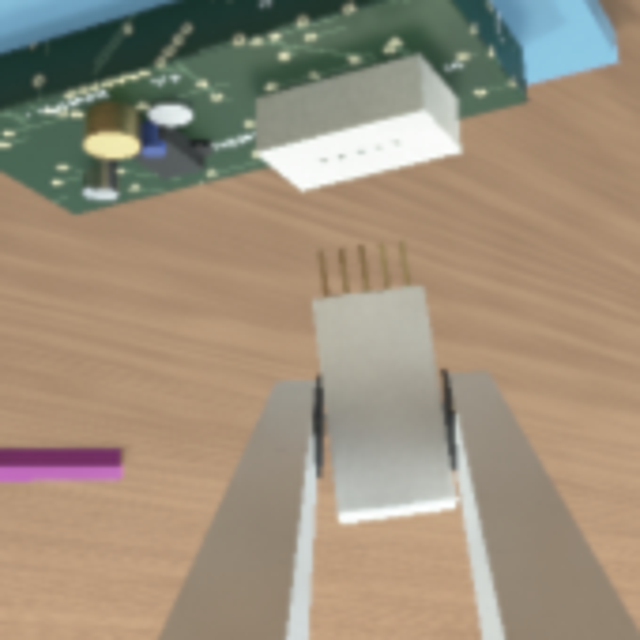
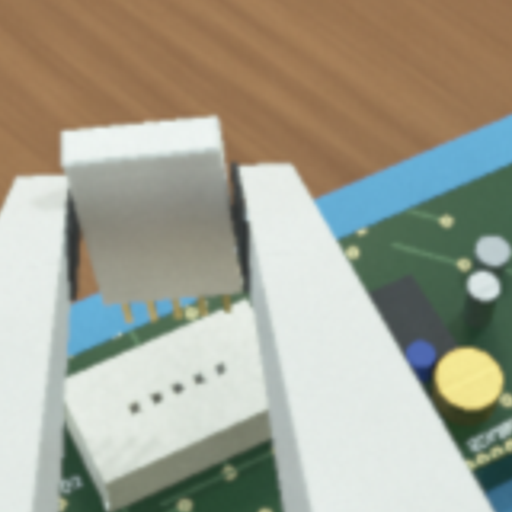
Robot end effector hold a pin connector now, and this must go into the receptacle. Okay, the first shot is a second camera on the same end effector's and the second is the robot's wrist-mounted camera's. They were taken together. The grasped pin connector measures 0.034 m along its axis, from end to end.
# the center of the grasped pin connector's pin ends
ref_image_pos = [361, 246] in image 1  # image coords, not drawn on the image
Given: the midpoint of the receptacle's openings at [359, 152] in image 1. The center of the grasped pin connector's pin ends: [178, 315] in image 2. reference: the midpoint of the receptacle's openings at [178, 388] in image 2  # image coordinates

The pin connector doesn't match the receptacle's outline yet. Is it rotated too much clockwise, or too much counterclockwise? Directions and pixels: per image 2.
It's rotated too much clockwise.

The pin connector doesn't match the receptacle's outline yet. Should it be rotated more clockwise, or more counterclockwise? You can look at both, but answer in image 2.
It should be rotated more counterclockwise.

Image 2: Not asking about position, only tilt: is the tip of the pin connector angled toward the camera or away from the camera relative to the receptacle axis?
Away

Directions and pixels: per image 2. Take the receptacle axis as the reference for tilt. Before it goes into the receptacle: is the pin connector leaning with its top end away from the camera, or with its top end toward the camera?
toward

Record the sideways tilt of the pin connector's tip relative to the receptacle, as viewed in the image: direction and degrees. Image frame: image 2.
Right, 4°

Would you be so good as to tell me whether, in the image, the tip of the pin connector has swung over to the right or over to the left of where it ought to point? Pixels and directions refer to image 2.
It has swung 4° over to the right.

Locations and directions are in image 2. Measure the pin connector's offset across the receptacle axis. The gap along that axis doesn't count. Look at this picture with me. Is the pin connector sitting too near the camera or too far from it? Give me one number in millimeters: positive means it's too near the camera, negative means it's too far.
-2.2 mm

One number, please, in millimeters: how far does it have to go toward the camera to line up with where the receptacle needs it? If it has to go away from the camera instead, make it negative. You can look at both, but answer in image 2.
+2.2 mm

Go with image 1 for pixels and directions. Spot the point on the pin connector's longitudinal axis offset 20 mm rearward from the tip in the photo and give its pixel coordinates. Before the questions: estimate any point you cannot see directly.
[382, 397]

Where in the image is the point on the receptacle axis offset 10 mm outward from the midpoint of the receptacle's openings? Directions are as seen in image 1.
[363, 224]

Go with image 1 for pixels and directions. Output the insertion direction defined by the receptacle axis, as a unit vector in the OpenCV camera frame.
[-0.06, -0.93, 0.37]

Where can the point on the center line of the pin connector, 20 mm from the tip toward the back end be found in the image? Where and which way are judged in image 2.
[157, 218]

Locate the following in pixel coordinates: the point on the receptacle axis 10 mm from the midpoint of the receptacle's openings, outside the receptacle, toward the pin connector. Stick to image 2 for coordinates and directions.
[175, 344]

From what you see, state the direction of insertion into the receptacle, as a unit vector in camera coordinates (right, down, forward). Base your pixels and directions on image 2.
[0.03, 0.61, 0.79]

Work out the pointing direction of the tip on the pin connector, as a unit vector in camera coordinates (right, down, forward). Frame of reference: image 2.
[0.10, 0.58, 0.81]

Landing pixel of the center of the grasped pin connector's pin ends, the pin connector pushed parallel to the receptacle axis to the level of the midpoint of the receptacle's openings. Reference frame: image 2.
[181, 369]

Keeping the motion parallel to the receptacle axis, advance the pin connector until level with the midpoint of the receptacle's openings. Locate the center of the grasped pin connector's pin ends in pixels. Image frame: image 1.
[356, 160]
